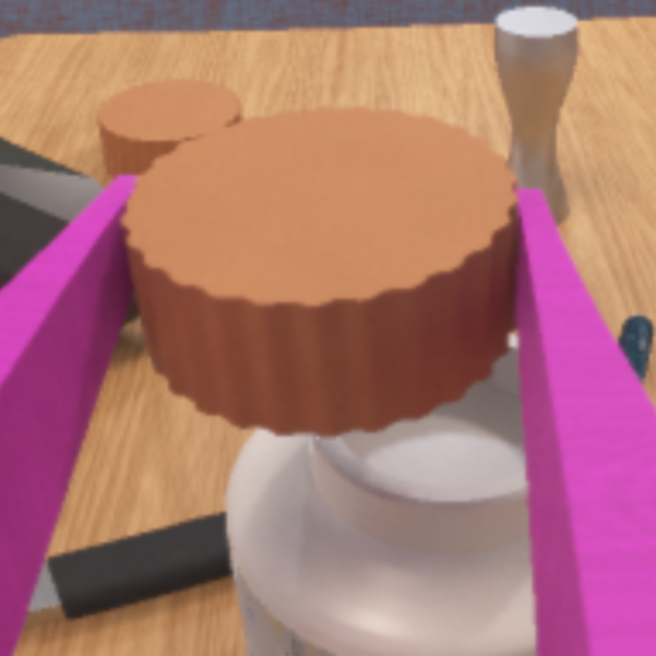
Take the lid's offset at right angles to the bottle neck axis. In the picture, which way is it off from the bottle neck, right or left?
left

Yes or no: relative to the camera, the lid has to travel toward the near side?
No

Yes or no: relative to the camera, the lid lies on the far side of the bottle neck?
No

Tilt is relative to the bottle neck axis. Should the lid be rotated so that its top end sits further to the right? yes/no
yes
